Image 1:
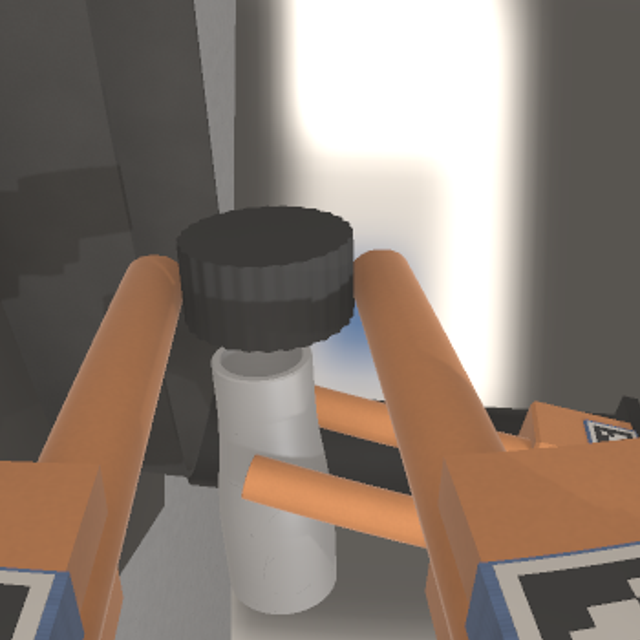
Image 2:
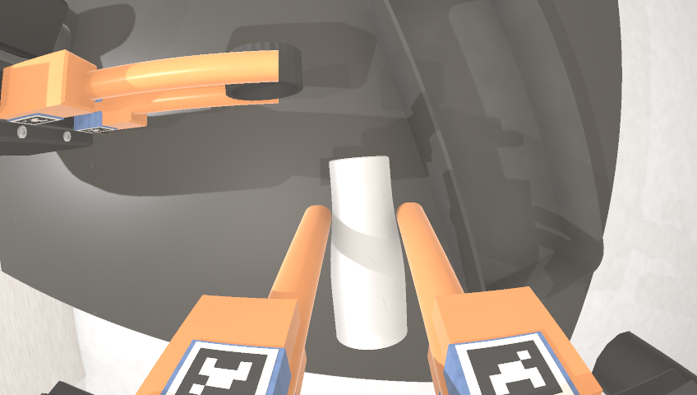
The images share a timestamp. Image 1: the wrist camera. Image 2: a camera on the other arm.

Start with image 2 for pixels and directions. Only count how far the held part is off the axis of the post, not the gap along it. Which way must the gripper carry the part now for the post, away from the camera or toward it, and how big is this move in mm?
Away from the camera, 7.4 mm.
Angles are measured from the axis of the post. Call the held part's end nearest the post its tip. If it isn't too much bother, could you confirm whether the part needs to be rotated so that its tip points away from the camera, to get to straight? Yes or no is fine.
No
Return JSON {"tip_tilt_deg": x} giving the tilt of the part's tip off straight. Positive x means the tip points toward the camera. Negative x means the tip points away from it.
{"tip_tilt_deg": -1.6}
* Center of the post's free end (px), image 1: [261, 355]
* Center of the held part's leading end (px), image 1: [269, 311]
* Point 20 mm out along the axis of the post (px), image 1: [253, 276]
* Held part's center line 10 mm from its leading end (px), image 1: [266, 257]
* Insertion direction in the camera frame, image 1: [0.10, 0.93, 0.35]
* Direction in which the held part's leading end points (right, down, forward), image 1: [0.07, 0.93, 0.36]
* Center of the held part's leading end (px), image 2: [264, 91]
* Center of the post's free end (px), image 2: [358, 158]
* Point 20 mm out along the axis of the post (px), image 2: [354, 108]
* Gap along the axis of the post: 27.7 mm
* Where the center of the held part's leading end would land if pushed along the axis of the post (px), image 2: [268, 165]
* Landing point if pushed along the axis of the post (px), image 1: [281, 442]
